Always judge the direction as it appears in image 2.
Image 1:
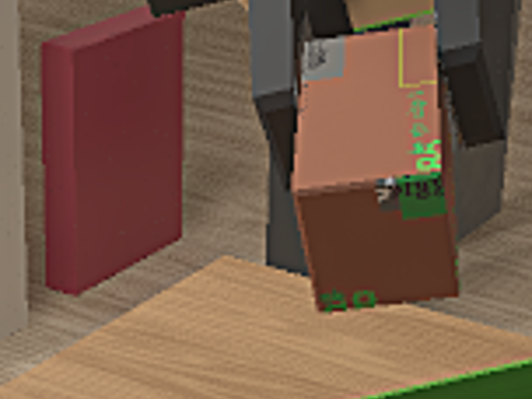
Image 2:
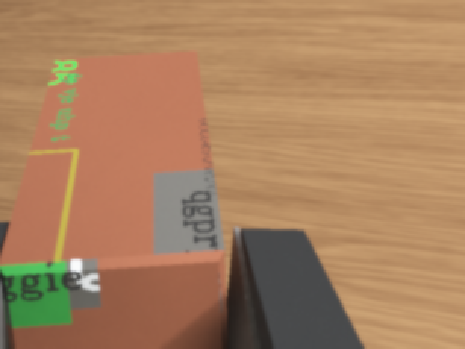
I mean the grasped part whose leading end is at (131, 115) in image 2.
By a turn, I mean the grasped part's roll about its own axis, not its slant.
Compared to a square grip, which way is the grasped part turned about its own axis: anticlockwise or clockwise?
anticlockwise
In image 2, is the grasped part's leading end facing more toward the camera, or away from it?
away
